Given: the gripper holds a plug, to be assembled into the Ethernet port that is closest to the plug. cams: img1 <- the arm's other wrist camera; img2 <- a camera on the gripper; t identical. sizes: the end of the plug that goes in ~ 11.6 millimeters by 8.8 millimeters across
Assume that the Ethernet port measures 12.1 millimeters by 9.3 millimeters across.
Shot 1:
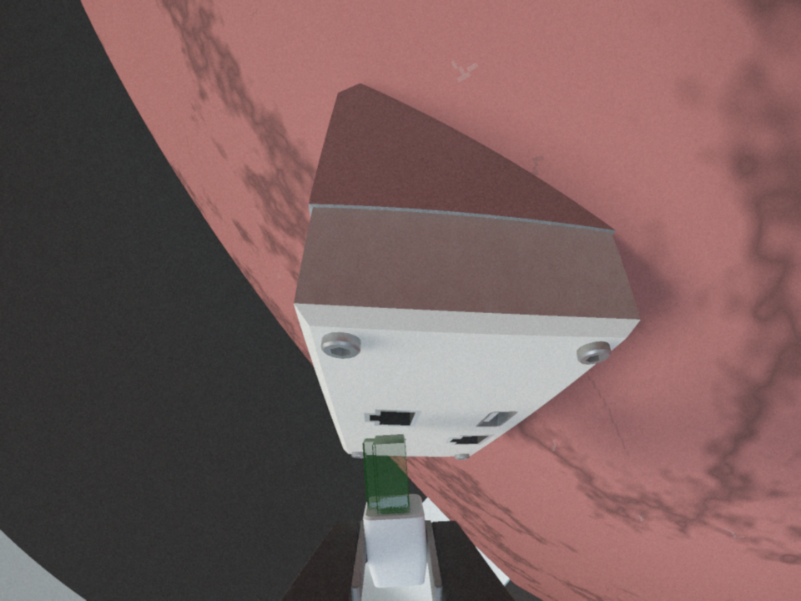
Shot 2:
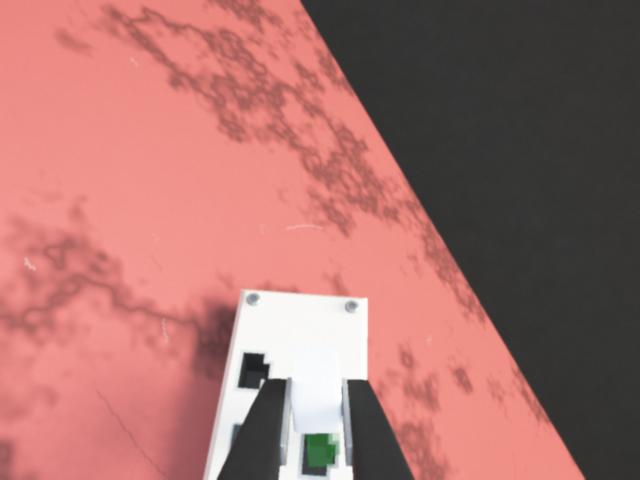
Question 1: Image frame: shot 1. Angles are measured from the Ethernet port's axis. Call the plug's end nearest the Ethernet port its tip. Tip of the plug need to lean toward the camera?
No
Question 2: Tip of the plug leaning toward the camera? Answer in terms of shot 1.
Yes
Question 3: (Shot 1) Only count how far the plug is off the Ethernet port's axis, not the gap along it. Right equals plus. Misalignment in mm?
-1.4 mm
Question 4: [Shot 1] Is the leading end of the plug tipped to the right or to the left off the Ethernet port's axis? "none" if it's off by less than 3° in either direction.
left
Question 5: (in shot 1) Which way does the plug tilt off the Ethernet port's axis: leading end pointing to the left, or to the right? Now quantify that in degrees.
left, 5°
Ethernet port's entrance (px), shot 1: (396, 418)
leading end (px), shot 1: (389, 439)
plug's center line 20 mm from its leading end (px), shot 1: (395, 525)
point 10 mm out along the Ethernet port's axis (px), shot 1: (395, 464)
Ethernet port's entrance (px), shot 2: (315, 453)
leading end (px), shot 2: (321, 448)
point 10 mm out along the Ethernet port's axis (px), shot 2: (316, 442)
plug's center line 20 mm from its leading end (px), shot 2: (317, 398)
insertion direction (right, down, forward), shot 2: [-0.03, 0.62, 0.78]
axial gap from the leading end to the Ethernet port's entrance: 4.5 mm
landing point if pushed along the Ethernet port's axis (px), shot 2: (320, 452)
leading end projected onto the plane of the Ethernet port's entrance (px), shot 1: (389, 418)
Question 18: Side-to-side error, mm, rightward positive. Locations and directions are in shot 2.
1.4 mm
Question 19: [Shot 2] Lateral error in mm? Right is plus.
1.4 mm
